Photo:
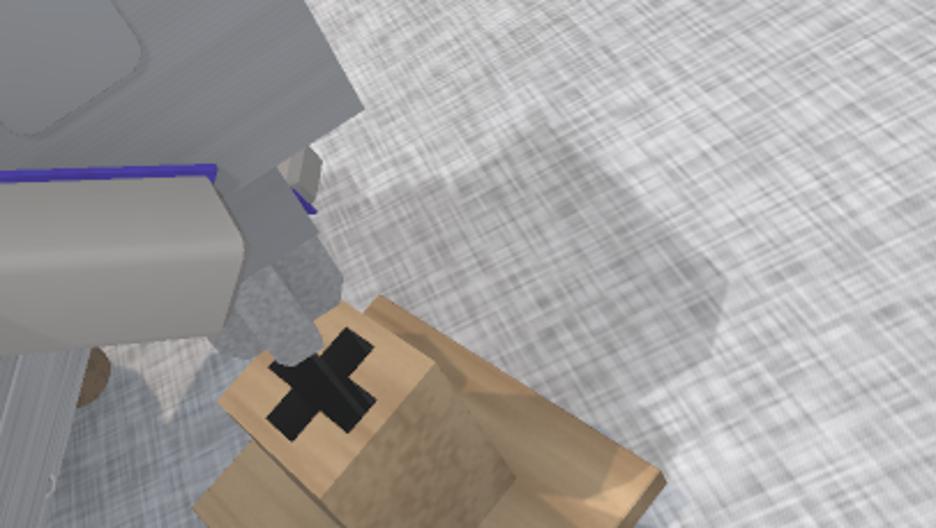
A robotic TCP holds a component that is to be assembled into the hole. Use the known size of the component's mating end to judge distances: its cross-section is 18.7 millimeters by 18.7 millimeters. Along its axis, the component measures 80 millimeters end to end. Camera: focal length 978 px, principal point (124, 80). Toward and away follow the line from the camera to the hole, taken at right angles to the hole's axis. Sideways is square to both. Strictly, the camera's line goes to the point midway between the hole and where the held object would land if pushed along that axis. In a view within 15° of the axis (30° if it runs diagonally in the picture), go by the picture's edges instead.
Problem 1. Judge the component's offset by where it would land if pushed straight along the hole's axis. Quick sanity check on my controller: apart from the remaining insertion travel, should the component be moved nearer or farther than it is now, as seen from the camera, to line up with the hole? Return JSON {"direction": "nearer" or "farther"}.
{"direction": "farther"}
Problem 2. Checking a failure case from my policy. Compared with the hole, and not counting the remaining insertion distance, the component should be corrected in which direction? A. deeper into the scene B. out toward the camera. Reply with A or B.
A
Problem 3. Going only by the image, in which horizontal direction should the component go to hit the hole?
Leftward
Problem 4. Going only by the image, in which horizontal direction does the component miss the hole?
Rightward
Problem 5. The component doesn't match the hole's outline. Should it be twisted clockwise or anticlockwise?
anticlockwise
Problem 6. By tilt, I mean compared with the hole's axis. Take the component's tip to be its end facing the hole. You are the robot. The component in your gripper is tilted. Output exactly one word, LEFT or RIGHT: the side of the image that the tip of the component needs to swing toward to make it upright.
RIGHT
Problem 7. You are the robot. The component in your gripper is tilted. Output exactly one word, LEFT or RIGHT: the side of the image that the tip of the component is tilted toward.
LEFT
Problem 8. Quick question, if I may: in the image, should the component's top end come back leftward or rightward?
It should come back 2° leftward.
